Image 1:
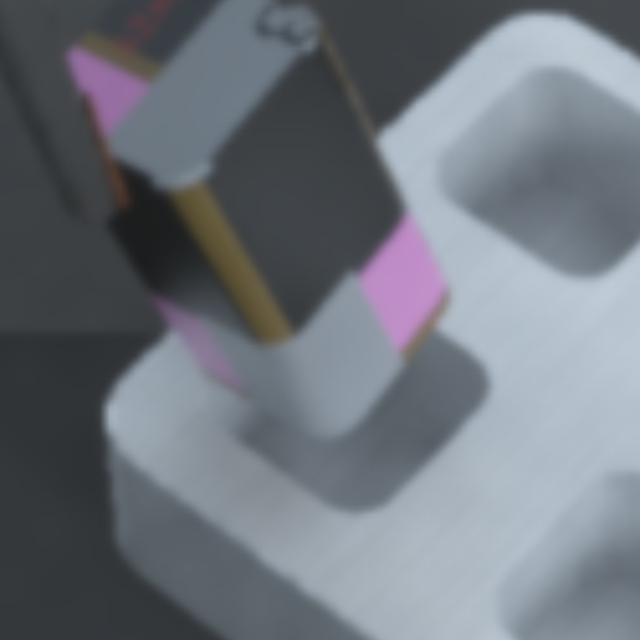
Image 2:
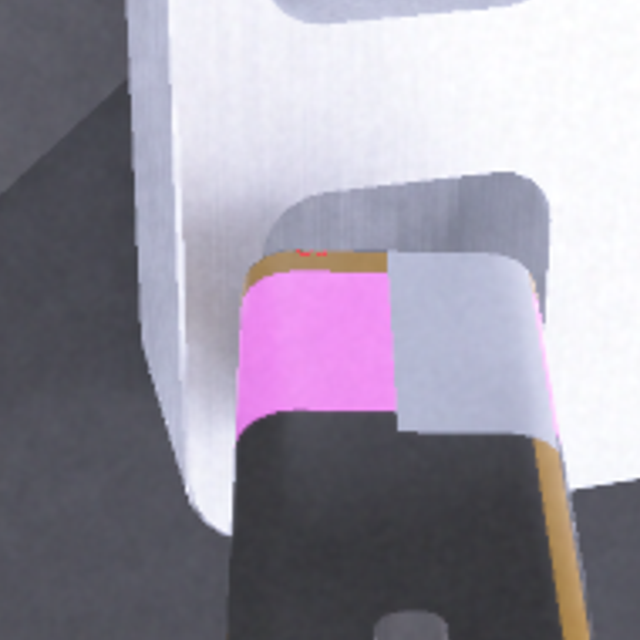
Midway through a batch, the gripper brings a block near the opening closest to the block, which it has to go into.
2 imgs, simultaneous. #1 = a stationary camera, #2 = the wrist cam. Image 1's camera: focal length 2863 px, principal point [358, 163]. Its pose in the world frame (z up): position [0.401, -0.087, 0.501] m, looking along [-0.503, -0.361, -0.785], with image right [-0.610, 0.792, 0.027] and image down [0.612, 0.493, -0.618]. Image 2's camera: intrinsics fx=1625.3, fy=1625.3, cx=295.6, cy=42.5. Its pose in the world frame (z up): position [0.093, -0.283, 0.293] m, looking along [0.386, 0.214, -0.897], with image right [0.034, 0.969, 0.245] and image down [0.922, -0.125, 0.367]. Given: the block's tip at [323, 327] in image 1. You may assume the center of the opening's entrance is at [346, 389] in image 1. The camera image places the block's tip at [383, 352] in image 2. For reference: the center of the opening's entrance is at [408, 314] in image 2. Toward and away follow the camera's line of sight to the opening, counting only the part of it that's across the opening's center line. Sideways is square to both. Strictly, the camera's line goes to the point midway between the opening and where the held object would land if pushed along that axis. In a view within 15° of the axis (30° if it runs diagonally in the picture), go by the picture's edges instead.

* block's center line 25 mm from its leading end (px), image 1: [271, 235]
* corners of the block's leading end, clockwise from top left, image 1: [311, 214], [461, 290], [337, 446], [188, 362]
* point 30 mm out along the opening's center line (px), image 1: [351, 275]
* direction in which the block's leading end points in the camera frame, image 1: [0.30, 0.58, 0.76]
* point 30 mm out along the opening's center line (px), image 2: [495, 460]
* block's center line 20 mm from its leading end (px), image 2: [391, 490]
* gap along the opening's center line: 10 mm
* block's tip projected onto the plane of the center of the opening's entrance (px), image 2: [360, 310]
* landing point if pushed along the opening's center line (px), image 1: [322, 362]

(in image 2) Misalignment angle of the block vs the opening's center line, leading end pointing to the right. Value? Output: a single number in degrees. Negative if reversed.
18

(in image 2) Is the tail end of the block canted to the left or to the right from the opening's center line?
left

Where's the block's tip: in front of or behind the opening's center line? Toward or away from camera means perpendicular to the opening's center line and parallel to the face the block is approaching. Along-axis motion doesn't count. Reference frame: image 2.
in front

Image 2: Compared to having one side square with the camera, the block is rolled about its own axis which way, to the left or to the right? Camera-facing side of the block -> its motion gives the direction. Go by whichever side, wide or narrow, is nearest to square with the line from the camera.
right

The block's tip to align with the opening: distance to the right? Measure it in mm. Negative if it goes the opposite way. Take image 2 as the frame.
5

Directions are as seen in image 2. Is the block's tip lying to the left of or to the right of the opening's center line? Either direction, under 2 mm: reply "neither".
left

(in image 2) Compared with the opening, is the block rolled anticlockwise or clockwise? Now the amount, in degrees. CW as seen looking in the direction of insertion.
0°

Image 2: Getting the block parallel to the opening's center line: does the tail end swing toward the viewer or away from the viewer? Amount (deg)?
5° toward

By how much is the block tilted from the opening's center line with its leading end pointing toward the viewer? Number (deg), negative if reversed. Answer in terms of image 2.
5

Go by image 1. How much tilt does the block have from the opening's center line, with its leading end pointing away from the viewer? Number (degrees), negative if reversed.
1
